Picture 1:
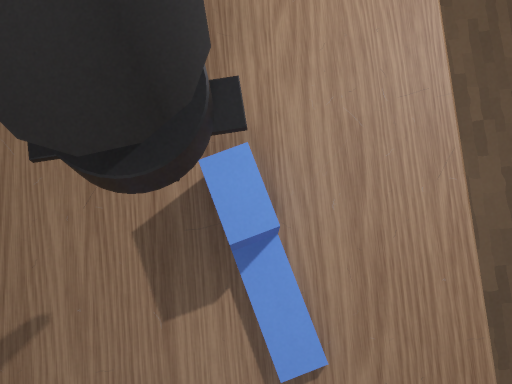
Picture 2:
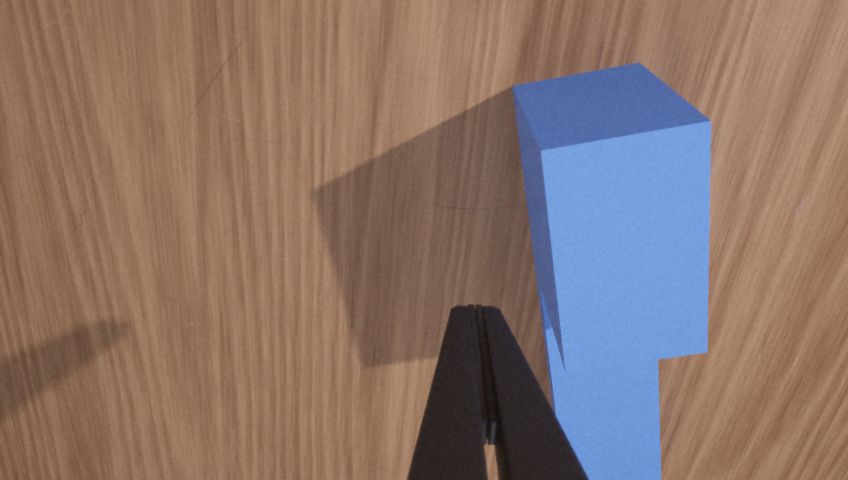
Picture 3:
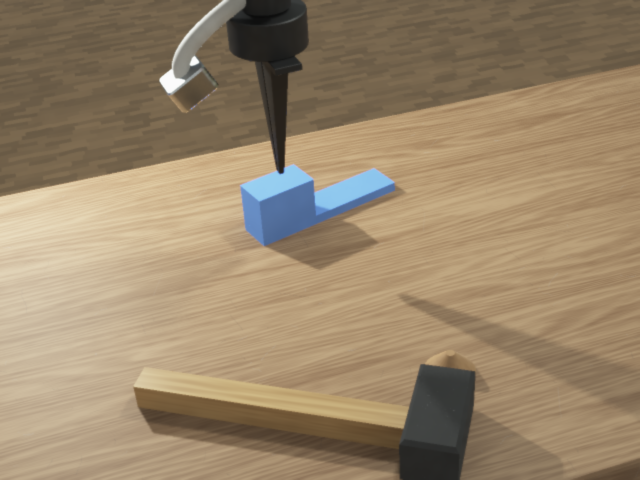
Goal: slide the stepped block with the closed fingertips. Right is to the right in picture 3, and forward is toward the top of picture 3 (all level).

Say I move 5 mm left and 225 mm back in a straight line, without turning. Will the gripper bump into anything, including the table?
No
